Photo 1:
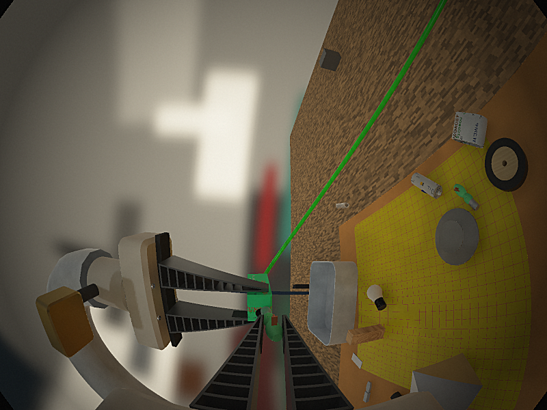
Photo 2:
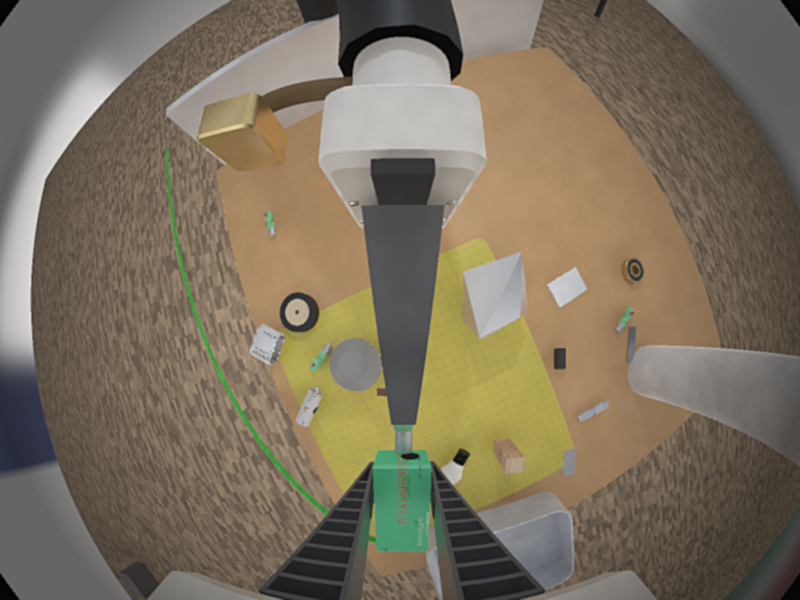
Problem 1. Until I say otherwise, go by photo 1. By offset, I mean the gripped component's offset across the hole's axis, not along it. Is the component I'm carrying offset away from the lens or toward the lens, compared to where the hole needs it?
It's offset toward the lens.

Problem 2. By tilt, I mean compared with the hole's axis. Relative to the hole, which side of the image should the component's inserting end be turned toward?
Right

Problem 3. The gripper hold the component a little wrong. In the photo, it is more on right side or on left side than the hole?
Right side
